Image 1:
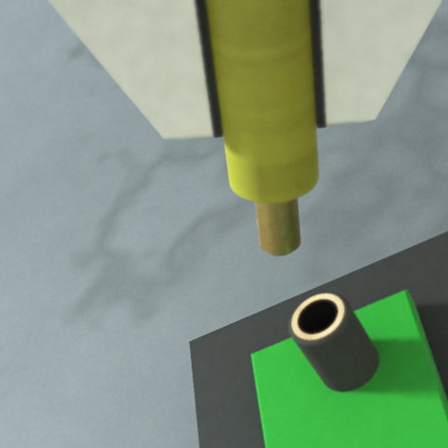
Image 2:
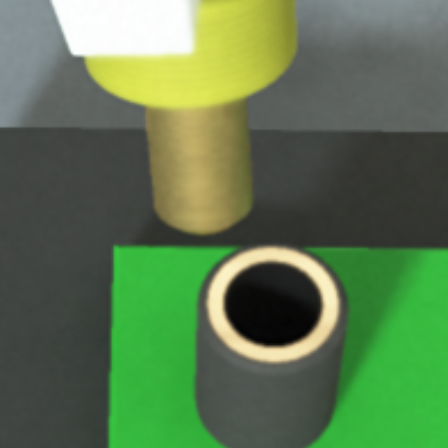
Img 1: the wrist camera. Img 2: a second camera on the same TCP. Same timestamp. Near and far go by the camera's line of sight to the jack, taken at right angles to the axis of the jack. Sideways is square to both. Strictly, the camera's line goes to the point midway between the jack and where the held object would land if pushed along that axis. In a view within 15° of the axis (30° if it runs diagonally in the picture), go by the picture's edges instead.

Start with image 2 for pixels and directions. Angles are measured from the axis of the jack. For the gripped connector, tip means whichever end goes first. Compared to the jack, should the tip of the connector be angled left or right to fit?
Left.
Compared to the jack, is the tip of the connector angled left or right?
Right.
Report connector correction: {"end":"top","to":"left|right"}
{"end":"top","to":"right"}
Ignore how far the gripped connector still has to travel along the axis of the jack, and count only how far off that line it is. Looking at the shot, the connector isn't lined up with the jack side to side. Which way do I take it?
Right
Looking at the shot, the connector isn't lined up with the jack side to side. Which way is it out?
Left
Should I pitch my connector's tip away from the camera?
Yes.
